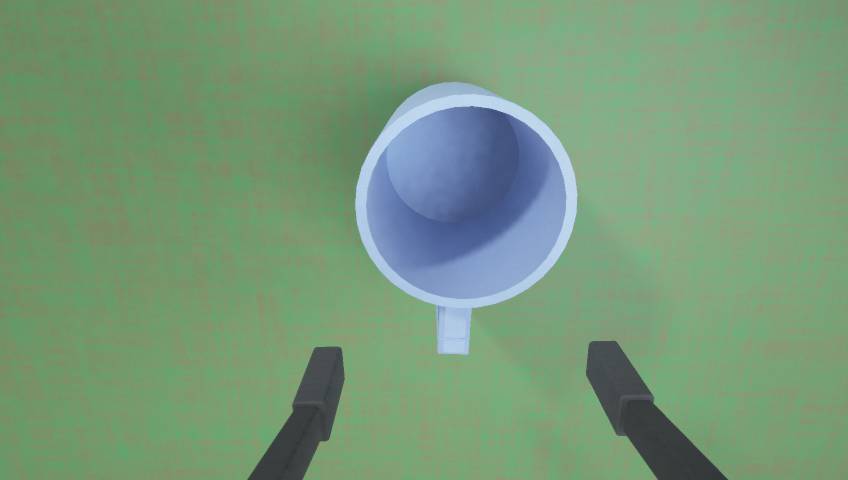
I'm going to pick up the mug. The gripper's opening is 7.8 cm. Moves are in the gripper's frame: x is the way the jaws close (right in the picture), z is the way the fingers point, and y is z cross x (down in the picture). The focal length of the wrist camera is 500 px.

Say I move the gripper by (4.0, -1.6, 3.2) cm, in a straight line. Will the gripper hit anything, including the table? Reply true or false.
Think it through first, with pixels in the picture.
Path of the gripper's tip: (464, 361) to (565, 272)
Height above the table: 11.1 cm to 7.9 cm
After 3.3 cm, a finger hits the mug at (414, 291).
Answer: true

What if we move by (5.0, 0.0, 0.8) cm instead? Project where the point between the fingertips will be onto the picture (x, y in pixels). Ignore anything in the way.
(613, 345)

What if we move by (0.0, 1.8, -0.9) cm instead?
(466, 427)

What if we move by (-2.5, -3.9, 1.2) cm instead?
(382, 235)

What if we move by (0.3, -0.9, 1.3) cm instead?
(470, 315)

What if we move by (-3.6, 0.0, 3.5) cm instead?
(366, 311)

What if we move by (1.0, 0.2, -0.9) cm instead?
(498, 383)

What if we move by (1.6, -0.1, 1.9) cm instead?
(507, 327)

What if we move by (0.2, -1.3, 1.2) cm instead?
(469, 308)
